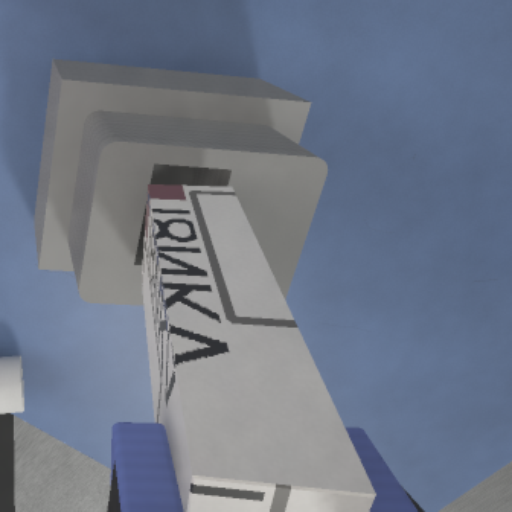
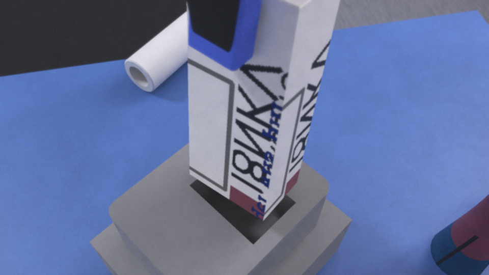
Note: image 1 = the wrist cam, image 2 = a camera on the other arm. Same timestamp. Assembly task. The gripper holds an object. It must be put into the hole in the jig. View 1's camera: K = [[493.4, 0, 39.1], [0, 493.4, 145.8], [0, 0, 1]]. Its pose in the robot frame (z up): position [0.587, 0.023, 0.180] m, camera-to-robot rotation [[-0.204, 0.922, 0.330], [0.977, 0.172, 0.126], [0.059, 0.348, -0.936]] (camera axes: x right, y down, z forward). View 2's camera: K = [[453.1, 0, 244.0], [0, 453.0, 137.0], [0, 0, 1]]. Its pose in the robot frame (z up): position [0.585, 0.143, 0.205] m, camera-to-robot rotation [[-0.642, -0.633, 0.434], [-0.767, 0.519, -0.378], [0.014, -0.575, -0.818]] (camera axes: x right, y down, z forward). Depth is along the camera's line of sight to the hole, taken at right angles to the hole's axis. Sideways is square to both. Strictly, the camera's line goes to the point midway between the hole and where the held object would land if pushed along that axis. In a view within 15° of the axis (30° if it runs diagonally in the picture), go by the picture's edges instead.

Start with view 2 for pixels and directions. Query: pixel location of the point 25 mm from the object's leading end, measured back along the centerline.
[248, 130]

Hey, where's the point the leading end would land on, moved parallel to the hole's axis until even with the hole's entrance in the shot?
[243, 189]

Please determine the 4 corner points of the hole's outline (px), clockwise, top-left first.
[189, 185], [232, 149], [296, 202], [253, 244]

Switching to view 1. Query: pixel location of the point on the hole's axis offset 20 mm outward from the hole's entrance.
[205, 254]

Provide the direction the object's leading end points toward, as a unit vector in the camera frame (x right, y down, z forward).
[0.13, -0.41, 0.90]

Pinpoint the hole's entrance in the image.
[181, 218]

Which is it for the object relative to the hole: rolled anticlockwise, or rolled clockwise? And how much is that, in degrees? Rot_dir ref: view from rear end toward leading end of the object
8° anticlockwise

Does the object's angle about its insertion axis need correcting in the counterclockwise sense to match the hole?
No.

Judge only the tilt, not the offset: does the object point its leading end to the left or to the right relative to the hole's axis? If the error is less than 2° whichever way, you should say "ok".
Right

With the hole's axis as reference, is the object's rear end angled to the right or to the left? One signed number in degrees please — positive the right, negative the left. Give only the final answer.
-11

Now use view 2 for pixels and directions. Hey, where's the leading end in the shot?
[243, 178]

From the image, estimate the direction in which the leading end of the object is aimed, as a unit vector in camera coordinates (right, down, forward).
[-0.07, 0.72, 0.69]

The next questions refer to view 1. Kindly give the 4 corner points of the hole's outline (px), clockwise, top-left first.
[154, 163], [232, 169], [206, 268], [133, 264]

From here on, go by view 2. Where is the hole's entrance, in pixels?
[242, 193]

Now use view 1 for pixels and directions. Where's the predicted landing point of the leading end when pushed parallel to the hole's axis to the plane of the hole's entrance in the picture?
[175, 221]

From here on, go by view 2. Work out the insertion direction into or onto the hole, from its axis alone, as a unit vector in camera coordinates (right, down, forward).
[-0.01, 0.57, 0.82]

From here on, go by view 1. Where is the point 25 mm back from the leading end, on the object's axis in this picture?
[198, 293]

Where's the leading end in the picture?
[184, 235]
